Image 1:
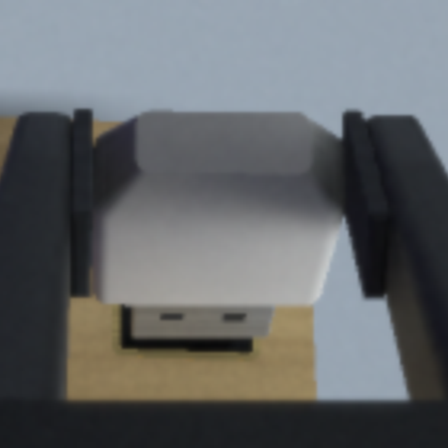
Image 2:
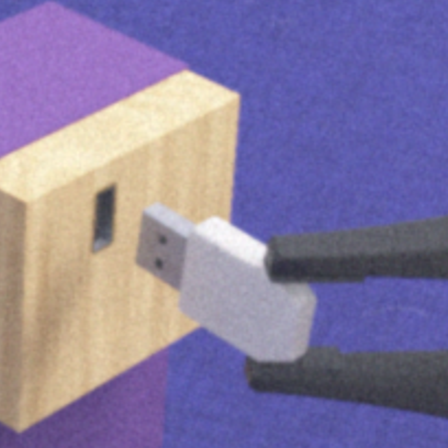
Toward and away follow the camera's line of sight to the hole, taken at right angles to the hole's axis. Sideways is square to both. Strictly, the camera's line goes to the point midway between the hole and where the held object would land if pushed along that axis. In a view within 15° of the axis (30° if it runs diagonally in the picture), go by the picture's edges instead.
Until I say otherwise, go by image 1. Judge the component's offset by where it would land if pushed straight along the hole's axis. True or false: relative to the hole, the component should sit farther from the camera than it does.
True

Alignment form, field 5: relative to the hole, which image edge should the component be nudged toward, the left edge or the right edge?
Left edge

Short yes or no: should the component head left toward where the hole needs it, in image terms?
Yes

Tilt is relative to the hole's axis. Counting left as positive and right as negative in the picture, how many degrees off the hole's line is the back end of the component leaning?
4°

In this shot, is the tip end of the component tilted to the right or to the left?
It's tilted to the right.

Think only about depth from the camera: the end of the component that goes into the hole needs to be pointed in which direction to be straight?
Toward the camera

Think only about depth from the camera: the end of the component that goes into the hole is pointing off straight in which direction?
Away from the camera

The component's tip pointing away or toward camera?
away
